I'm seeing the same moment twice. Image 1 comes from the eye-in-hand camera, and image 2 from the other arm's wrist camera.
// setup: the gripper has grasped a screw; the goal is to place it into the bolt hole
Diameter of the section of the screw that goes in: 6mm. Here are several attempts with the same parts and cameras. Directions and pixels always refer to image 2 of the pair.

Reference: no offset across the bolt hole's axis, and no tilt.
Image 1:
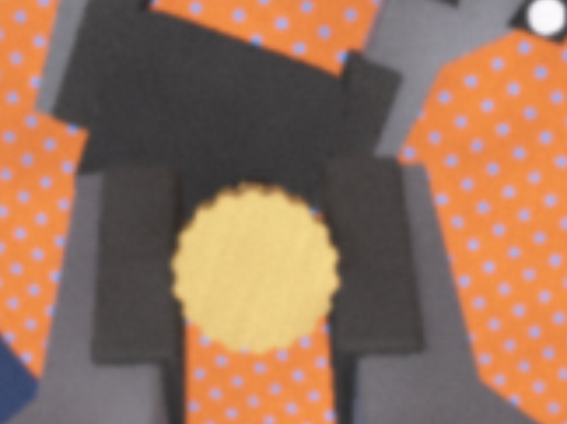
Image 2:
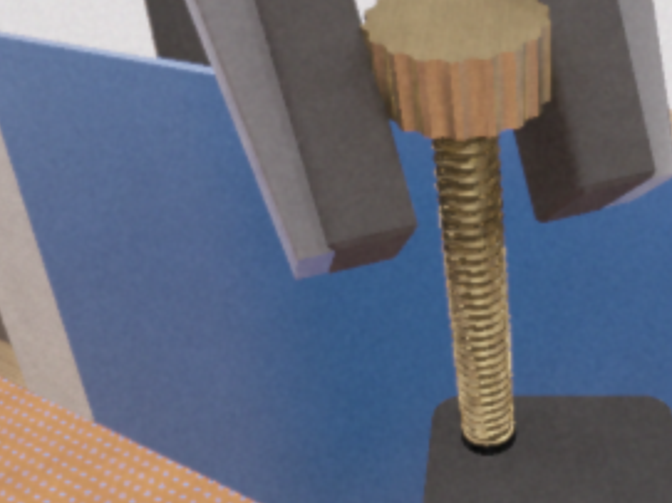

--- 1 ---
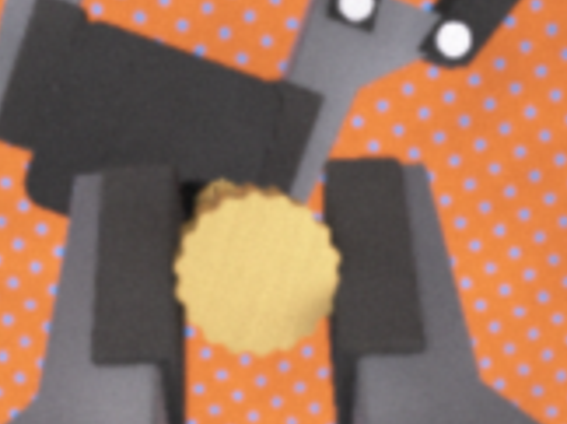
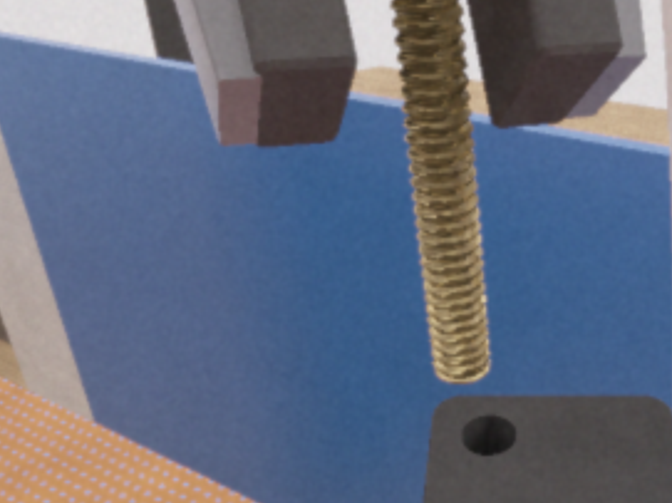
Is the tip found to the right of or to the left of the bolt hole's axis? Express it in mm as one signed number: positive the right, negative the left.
-2
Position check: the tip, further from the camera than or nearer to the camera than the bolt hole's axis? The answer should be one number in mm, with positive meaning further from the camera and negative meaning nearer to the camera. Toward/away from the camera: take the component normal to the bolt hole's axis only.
-1

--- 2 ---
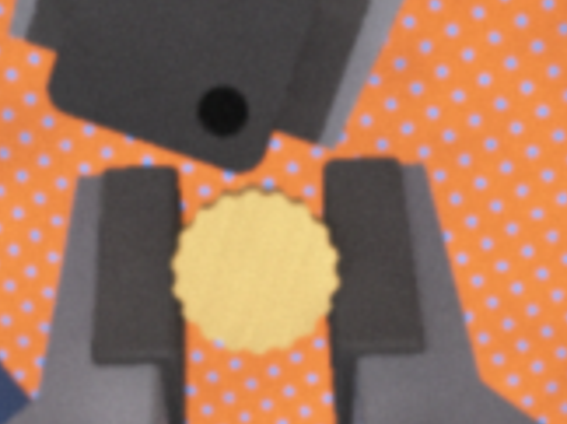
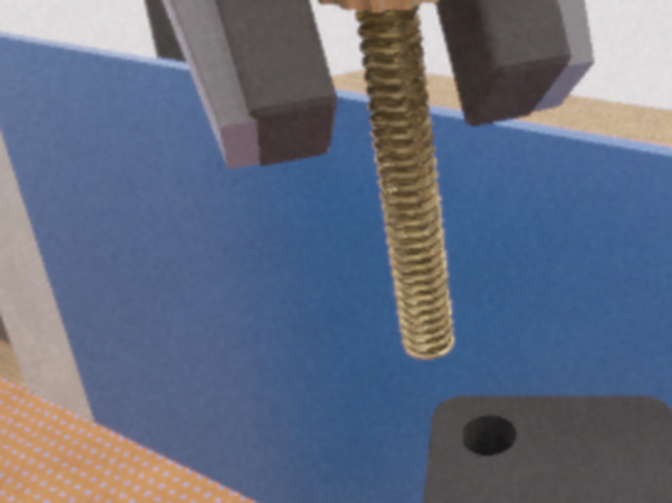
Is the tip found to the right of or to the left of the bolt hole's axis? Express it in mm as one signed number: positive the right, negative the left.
-6
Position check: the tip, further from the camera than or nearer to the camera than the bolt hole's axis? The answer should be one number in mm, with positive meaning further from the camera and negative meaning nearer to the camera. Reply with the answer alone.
10

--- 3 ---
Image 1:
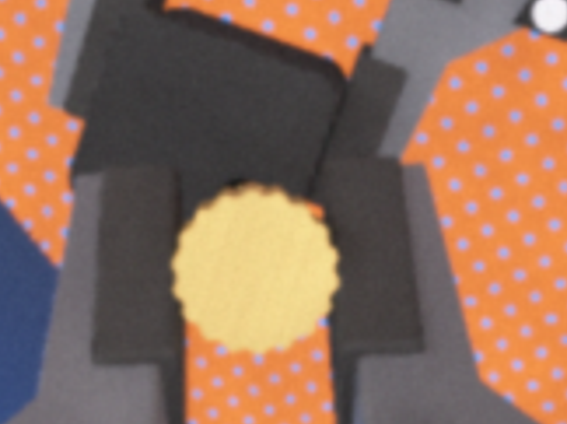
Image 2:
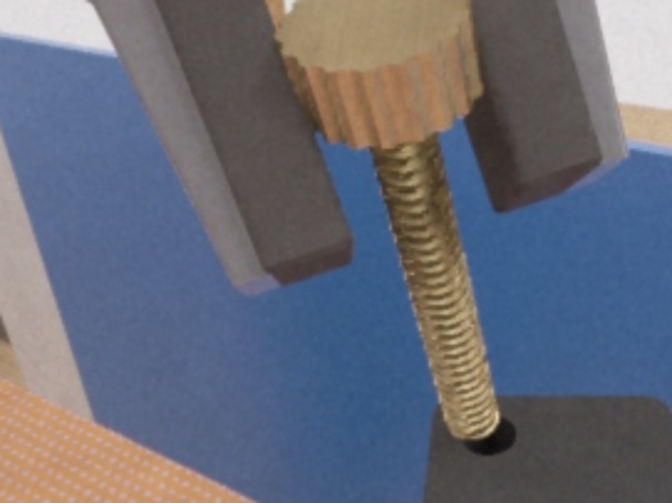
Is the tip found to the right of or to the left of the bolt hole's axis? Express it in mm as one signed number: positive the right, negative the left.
-2
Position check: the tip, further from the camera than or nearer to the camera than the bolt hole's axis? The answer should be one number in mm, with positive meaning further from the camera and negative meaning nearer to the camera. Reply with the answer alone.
-1

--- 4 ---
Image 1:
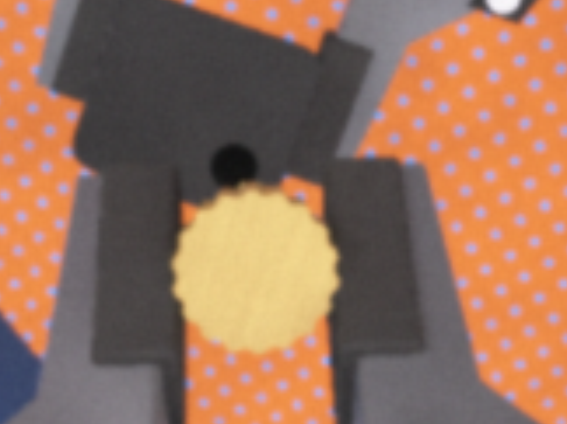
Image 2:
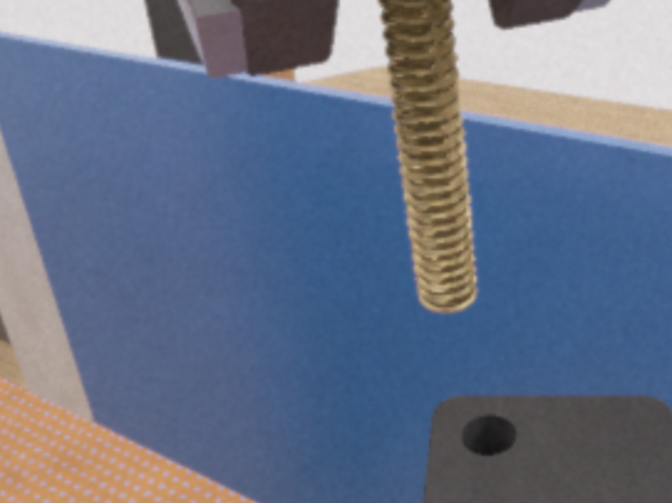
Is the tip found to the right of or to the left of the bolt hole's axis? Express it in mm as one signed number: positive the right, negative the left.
-3
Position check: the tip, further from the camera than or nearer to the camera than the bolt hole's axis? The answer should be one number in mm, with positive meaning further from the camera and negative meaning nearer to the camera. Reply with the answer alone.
2
